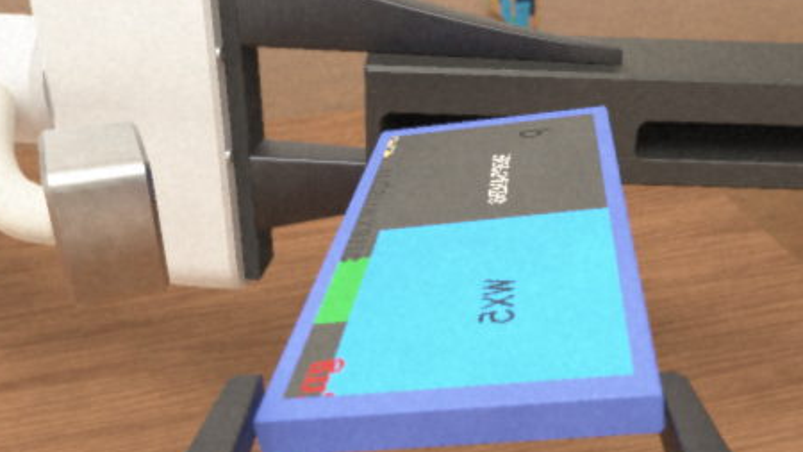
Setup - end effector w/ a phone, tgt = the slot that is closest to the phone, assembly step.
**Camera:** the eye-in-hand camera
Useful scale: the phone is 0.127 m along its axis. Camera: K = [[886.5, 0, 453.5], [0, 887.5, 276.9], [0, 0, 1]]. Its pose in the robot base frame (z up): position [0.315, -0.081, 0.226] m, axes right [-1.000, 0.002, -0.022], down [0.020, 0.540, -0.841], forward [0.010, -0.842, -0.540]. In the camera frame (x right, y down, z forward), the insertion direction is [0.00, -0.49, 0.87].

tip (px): (493, 131)
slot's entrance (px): (488, 135)
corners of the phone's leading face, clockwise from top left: (380, 131), (606, 105), (608, 132), (385, 157)
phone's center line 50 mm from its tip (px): (482, 209)
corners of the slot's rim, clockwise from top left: (380, 113), (596, 120), (592, 157), (381, 151)
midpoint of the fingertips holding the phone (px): (456, 385)
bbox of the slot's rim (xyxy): [380, 113, 596, 157]
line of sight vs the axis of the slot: 21 degrees
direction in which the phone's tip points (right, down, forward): [0.09, -0.49, 0.87]
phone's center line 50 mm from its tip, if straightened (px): (502, 210)
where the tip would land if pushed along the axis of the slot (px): (489, 94)
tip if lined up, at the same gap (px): (492, 176)
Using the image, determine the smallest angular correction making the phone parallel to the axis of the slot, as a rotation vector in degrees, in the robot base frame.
[0, 0, 5]
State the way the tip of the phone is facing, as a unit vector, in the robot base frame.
[-0.09, -0.99, -0.06]
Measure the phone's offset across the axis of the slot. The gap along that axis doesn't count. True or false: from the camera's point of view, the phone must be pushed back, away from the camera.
True
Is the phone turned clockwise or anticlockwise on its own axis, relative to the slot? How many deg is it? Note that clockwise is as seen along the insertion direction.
anticlockwise, 11 degrees
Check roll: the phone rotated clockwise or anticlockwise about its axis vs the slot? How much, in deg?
anticlockwise, 11 degrees
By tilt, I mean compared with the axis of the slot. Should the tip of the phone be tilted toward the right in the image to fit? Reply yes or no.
no
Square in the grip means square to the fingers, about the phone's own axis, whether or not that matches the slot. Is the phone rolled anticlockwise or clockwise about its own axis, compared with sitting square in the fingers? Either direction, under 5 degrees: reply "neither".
anticlockwise
